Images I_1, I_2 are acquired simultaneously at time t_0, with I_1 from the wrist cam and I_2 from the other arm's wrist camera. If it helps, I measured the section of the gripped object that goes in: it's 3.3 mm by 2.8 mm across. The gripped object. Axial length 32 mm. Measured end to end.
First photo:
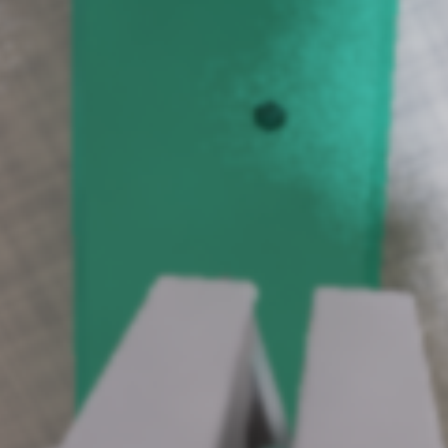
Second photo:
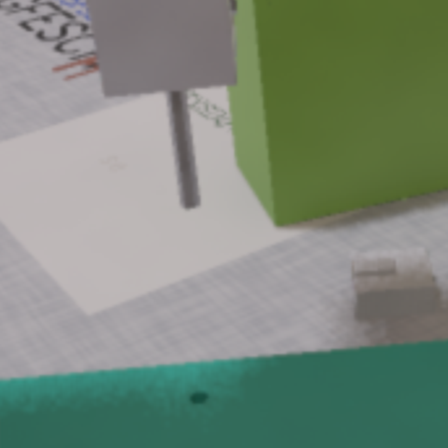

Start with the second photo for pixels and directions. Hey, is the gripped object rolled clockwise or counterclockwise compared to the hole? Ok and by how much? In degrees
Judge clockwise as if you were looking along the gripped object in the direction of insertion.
Unclear from this view: probably between 7° clockwise and 23° counterclockwise. A closer look or another angle would help.

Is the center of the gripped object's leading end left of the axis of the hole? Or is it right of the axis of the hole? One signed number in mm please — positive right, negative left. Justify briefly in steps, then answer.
Tip at (190, 206), hole at (198, 397)
Gap along the axis ≈ 38.1 mm
Pushed straight in, it lands at (217, 396)
Its miss has a component of 18.9 px right
Scale that way ≈ 5.67 px/mm
Offset = 18.9 / 5.67 = 3.3 mm
Final answer: 3.3

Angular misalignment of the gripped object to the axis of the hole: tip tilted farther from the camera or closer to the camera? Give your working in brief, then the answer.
If it were straight, the gripped object would be seen about 62° from end-on
It's seen about 75° from end-on
Its tail end leans 75 - 62 = 13° farther from the camera, so its tip points closer to the camera
Final answer: closer

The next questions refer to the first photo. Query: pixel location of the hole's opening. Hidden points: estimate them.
(269, 116)

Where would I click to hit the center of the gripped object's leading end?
(226, 291)

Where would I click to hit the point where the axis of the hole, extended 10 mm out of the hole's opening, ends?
(260, 146)

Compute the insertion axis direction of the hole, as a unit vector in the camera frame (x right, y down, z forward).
[0.05, -0.34, 0.94]

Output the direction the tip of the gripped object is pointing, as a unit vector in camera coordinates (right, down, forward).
[-0.17, -0.34, 0.92]

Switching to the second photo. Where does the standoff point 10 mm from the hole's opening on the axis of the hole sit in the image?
(191, 351)

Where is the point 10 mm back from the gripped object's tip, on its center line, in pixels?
(182, 145)

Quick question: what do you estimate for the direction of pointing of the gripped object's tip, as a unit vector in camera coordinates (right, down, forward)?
[0.10, 0.93, 0.34]

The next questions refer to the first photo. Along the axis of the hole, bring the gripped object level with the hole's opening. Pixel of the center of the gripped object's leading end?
(266, 146)
